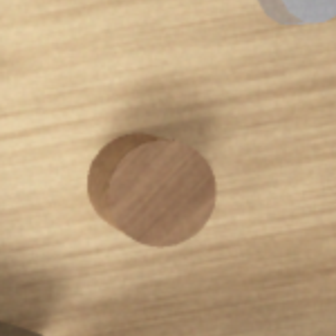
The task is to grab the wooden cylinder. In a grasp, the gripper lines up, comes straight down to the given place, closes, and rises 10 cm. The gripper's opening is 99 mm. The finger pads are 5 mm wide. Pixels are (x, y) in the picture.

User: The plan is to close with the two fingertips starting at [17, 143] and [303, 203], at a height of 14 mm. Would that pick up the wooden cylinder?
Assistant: Yes
